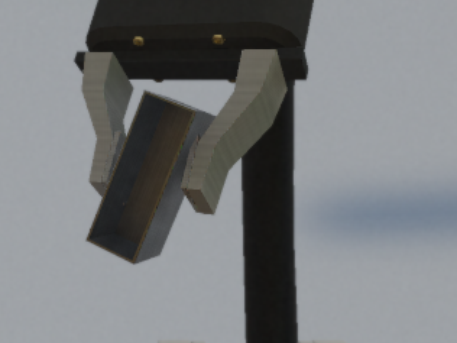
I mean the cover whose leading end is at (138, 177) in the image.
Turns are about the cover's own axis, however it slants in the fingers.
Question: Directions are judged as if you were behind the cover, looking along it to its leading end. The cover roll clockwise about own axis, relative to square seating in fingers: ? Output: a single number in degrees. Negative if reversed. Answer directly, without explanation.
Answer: -19

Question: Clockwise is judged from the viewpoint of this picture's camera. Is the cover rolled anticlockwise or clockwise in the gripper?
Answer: Clockwise

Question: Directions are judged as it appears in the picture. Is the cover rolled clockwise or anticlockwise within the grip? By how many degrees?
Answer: 19° clockwise

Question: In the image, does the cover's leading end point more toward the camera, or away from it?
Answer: Toward
